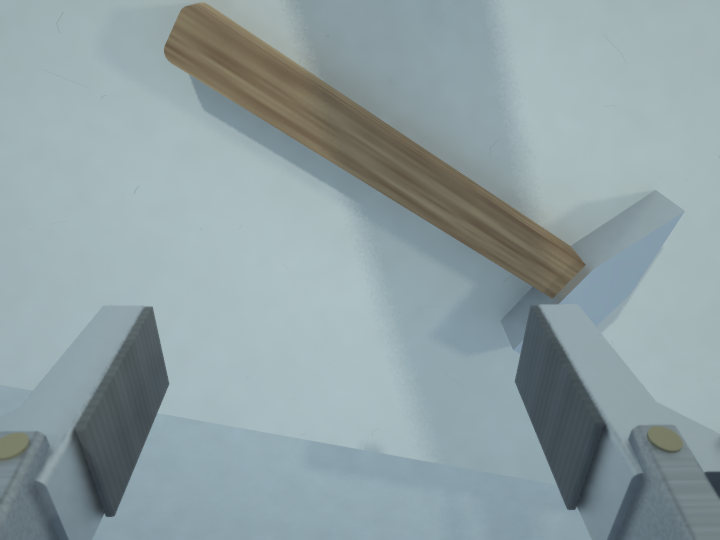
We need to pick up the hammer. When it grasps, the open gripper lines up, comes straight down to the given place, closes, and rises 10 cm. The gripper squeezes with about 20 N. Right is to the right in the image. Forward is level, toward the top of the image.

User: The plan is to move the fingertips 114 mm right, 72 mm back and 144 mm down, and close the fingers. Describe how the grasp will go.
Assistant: It's held firmly, and lifts cleanly.

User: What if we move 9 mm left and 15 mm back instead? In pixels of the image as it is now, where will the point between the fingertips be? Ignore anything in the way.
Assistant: [307, 397]

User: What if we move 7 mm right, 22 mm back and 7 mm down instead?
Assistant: [373, 398]
